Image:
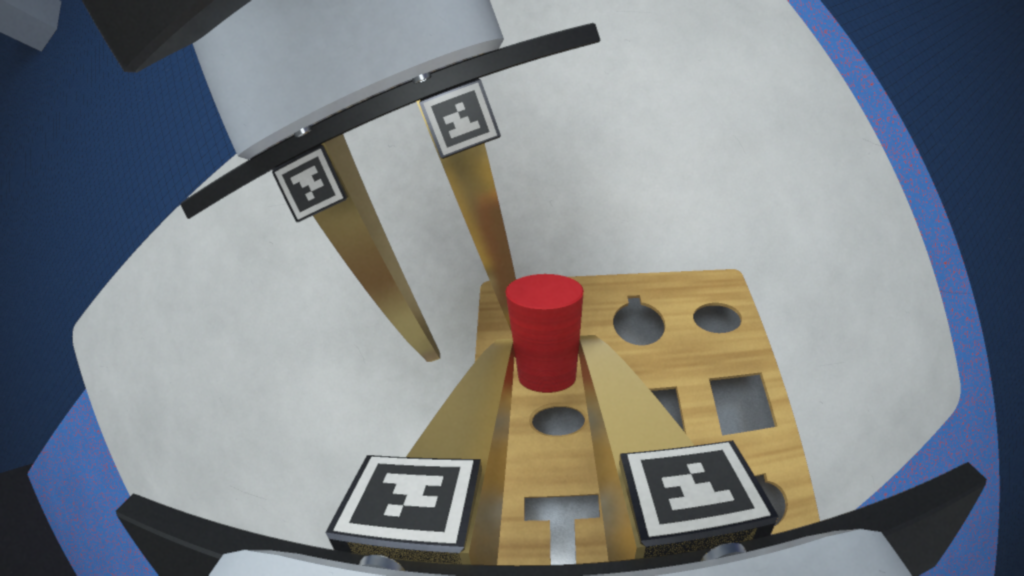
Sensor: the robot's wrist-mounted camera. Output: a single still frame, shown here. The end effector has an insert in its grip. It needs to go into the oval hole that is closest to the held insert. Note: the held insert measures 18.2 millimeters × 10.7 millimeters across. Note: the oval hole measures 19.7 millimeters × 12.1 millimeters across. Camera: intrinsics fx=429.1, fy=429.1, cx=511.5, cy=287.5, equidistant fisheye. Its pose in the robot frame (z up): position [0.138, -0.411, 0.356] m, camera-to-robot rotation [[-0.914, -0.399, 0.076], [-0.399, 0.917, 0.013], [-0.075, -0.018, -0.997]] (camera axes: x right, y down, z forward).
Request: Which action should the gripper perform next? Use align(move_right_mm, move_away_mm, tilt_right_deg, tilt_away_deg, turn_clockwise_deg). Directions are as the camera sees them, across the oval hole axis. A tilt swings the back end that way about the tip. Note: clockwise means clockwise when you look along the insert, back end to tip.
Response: align(3.6, -2.5, 0, 1, -3)
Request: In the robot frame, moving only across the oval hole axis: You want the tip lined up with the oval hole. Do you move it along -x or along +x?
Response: -x
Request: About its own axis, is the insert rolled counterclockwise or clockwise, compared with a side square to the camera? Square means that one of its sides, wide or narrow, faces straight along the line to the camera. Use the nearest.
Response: clockwise
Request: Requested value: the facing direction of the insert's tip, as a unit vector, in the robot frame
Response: [-0.27, 0.56, -0.78]
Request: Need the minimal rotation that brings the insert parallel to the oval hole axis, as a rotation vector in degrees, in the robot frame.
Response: [1, 1, 0]
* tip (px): [547, 378]
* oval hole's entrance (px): [558, 419]
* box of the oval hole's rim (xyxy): [532, 404, 584, 434]
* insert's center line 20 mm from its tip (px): [546, 344]
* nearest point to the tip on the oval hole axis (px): [558, 385]
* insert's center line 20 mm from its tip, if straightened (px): [545, 343]
